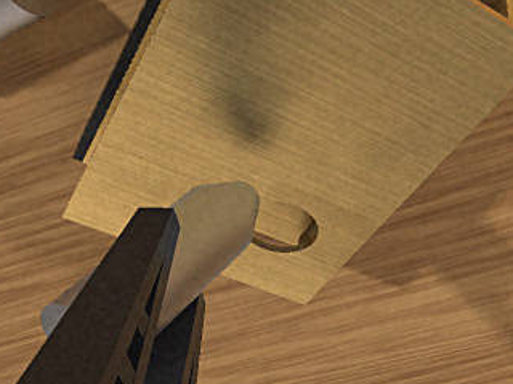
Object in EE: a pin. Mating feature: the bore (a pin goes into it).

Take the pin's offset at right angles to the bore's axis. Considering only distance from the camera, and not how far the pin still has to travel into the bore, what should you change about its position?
Move it farther from the camera

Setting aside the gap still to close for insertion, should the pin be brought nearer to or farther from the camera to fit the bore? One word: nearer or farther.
farther

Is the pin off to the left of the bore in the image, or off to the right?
It's off to the left.

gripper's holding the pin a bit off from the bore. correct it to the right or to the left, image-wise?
to the right

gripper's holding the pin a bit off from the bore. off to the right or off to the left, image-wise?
to the left

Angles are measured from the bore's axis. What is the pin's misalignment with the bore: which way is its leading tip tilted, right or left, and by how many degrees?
Right, 26 degrees

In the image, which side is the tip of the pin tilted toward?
Right

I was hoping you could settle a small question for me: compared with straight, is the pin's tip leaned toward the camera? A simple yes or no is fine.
No
